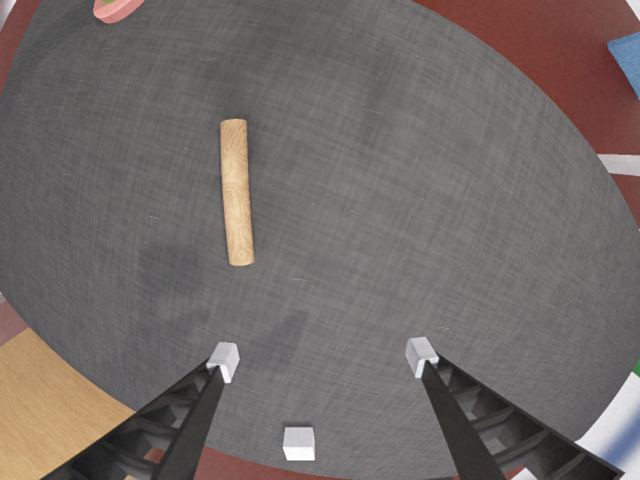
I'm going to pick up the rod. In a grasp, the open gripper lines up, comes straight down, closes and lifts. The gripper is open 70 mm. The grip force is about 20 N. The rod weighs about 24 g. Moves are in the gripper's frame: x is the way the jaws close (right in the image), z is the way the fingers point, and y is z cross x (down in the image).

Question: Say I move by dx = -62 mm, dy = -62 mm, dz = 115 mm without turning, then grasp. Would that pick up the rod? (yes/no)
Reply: yes

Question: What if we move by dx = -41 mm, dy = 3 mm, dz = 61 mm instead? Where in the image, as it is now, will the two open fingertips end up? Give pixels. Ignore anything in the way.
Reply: [206, 296] and [311, 297]

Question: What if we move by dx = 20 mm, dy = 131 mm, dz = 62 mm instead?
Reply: [307, 422] and [386, 417]

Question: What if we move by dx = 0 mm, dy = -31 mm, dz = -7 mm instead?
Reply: [219, 291] and [421, 286]

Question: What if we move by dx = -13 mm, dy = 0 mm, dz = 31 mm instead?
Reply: [230, 315] and [364, 314]

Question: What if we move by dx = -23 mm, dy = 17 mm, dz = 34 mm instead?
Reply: [221, 337] and [343, 339]

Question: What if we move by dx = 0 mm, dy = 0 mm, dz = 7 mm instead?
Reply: [242, 341] and [401, 337]
